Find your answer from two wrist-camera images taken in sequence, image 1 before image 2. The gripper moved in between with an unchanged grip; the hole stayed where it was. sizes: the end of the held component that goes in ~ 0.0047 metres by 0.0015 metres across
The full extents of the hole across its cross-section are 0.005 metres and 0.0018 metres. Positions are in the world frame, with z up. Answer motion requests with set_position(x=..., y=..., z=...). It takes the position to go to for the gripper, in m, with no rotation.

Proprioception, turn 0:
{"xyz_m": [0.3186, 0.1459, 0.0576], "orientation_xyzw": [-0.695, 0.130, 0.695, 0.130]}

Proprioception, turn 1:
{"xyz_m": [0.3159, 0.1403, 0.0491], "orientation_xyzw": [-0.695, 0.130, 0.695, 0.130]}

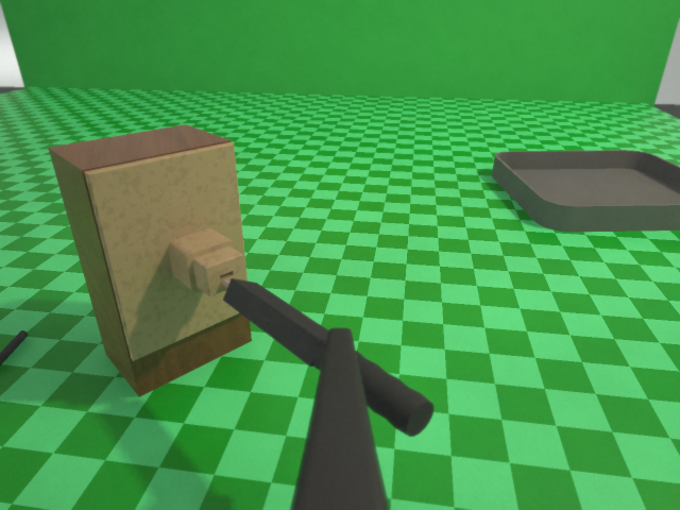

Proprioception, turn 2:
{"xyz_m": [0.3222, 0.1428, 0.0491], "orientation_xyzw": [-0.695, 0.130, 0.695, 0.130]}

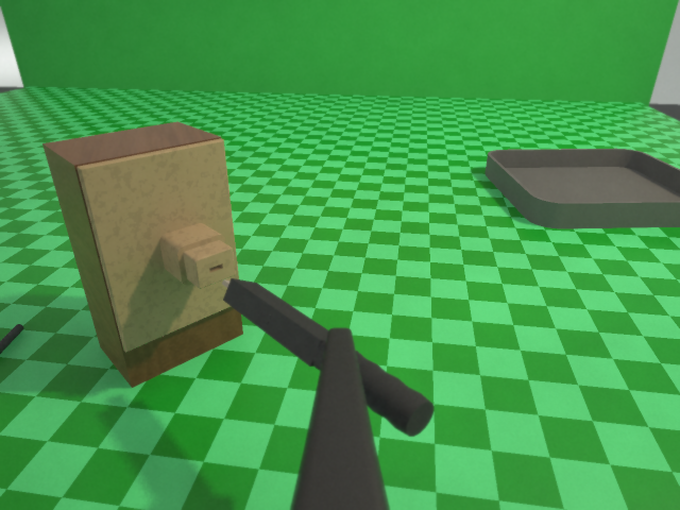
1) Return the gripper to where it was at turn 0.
set_position(x=0.3186, y=0.1459, z=0.0576)
